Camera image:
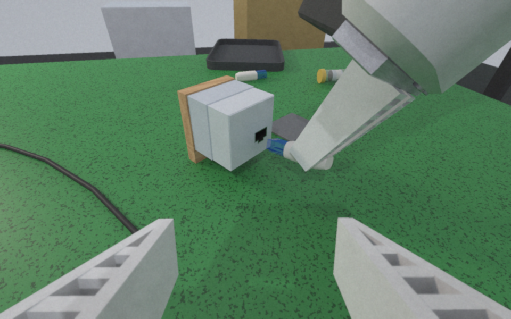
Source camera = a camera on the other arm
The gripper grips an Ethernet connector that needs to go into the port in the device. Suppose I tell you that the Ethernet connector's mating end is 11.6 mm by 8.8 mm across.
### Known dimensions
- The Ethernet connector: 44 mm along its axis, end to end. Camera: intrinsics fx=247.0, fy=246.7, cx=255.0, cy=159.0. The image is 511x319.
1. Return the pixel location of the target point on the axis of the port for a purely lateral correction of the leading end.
(271, 139)

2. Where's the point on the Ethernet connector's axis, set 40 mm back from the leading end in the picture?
(323, 160)

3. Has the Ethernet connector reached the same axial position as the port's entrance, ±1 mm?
no

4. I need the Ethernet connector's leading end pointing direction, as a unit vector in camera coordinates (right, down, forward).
[-0.72, -0.31, 0.62]

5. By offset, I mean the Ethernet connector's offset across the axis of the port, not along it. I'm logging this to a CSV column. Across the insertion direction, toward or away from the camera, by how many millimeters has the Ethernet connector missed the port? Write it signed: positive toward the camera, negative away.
-3

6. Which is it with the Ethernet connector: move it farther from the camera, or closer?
Move it closer to the camera, 3 mm.

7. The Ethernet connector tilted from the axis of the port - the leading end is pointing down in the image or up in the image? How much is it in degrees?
down, 6 degrees

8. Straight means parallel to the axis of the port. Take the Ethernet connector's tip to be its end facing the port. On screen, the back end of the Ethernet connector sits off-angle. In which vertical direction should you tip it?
Down

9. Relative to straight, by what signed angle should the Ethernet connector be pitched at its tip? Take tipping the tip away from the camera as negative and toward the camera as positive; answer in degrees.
+6°

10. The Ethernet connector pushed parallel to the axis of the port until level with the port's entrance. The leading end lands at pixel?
(261, 138)

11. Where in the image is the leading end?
(271, 143)

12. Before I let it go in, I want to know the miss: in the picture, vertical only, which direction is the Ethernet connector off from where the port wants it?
Down
